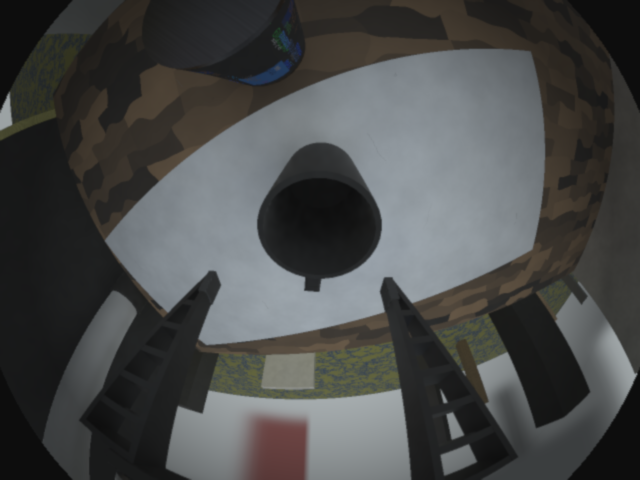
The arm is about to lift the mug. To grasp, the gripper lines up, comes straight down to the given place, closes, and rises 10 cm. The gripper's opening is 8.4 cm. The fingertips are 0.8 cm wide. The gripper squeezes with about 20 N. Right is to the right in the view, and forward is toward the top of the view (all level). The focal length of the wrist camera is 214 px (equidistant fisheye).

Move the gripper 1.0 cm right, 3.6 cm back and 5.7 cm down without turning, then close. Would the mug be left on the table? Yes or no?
No

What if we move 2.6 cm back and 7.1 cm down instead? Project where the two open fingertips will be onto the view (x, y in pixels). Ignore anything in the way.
(258, 242) and (358, 244)

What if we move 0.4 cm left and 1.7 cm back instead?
(221, 298) and (367, 305)
